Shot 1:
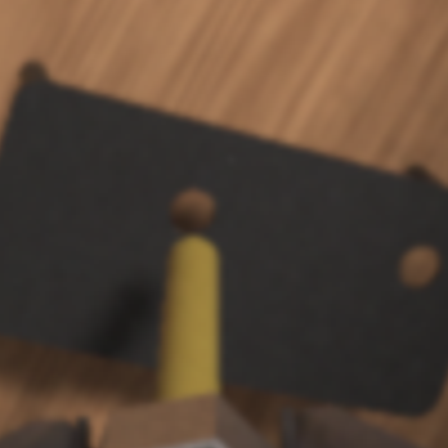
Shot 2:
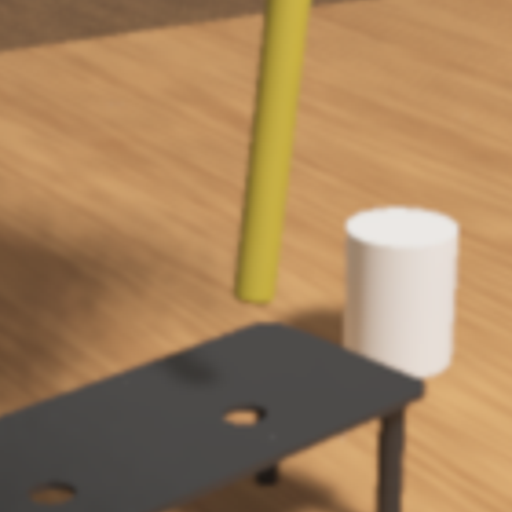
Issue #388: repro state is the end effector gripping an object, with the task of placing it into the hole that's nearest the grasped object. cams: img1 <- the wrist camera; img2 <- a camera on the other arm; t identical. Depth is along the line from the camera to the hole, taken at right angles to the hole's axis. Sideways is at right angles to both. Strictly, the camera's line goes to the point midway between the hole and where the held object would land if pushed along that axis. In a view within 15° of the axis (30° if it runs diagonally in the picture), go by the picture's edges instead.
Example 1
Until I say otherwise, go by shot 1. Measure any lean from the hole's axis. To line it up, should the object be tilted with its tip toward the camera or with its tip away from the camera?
Tilt it 6° with its tip toward the camera.

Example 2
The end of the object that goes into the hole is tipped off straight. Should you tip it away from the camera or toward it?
toward

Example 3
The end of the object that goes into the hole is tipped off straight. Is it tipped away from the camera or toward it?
away

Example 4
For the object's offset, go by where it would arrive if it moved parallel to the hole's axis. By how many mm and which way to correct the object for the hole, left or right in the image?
3.3 mm right

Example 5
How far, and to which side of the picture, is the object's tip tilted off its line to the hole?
10° to the right
